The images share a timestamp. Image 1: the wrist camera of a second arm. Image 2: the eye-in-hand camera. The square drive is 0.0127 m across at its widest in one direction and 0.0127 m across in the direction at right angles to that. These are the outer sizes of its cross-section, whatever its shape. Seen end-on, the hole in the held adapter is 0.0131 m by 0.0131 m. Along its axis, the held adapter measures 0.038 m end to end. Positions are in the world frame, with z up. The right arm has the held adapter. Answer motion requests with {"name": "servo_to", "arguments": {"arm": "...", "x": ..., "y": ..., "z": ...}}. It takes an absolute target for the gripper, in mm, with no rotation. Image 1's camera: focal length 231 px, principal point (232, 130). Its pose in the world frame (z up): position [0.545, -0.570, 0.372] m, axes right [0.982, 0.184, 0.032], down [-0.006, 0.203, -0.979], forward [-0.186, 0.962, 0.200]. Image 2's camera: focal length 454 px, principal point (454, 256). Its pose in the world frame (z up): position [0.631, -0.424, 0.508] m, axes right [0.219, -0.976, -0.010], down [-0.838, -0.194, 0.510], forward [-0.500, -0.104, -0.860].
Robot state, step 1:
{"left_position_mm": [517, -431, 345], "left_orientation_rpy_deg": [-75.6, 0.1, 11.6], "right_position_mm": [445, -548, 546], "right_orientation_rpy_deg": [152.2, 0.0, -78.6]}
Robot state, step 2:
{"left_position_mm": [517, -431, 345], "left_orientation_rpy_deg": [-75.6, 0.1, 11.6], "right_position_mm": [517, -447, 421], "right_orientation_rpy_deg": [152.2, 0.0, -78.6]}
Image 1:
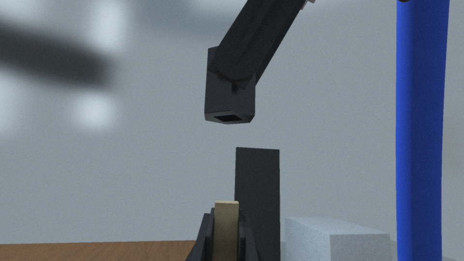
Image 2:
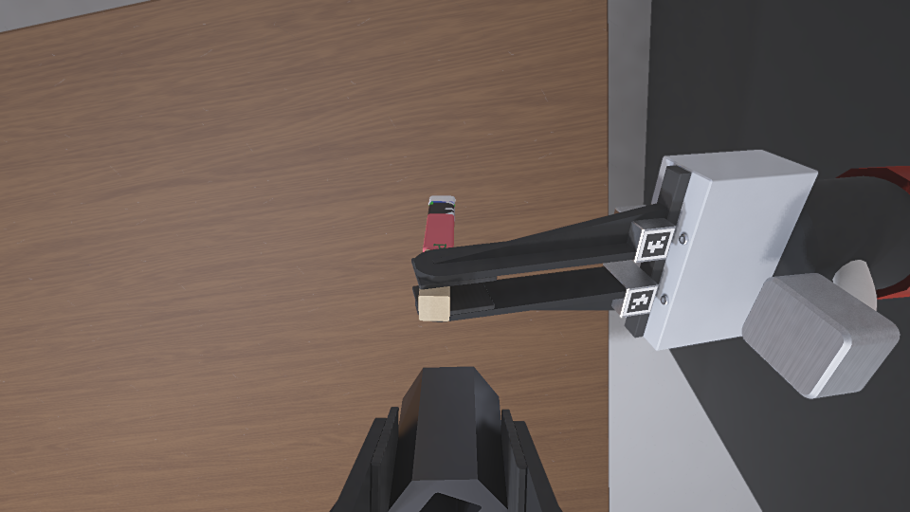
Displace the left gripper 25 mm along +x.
{"name": "servo_to", "arguments": {"arm": "left", "x": 542, "y": -431, "z": 345}}
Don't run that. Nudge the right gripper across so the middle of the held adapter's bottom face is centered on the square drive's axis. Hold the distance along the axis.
{"name": "servo_to", "arguments": {"arm": "right", "x": 516, "y": -439, "z": 421}}
